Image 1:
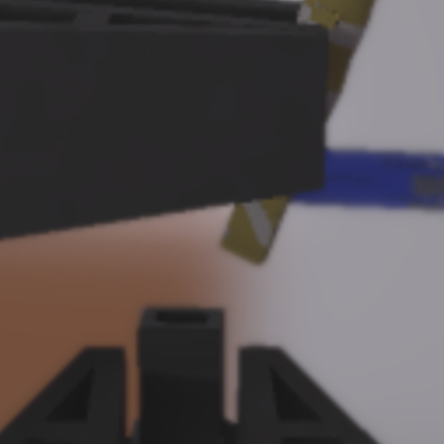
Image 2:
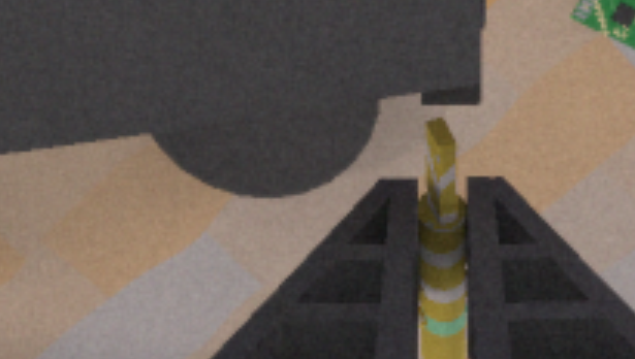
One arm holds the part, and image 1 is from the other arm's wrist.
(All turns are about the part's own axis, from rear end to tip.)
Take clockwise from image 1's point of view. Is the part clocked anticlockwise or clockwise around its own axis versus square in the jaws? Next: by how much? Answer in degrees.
19 deg clockwise

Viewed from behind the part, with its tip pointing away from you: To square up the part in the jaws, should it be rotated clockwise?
no
